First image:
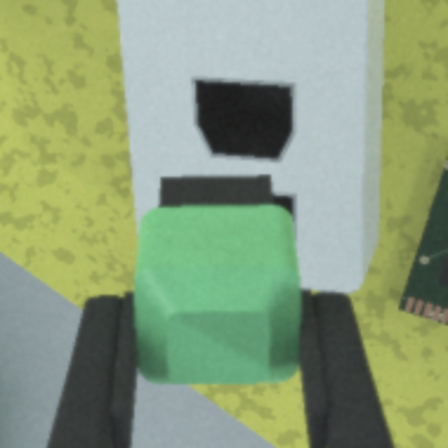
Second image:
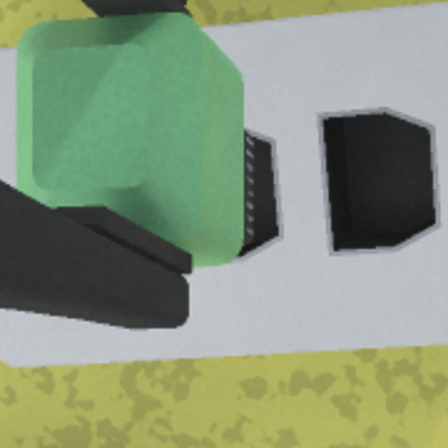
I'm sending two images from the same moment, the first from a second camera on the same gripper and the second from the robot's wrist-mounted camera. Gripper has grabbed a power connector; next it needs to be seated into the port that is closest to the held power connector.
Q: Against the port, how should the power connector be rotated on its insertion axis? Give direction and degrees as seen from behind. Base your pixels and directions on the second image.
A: Anticlockwise 2°
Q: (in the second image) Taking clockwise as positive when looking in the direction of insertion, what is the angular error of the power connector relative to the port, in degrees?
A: 2°
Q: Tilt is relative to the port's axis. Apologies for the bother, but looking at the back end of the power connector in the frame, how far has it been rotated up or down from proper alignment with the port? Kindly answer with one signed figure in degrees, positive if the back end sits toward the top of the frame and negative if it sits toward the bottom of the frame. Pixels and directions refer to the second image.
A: +16°
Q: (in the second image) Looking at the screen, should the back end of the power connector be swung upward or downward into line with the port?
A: downward
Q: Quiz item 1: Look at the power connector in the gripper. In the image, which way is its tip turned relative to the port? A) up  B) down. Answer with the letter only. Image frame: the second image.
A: B
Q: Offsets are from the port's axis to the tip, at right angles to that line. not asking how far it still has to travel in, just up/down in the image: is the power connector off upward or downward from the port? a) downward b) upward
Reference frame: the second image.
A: b
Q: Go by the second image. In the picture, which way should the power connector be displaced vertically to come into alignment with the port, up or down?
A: Down
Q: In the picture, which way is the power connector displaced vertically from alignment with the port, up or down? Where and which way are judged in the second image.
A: Up
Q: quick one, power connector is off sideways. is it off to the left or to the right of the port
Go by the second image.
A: to the right
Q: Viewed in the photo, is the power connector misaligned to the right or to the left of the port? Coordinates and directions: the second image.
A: Right
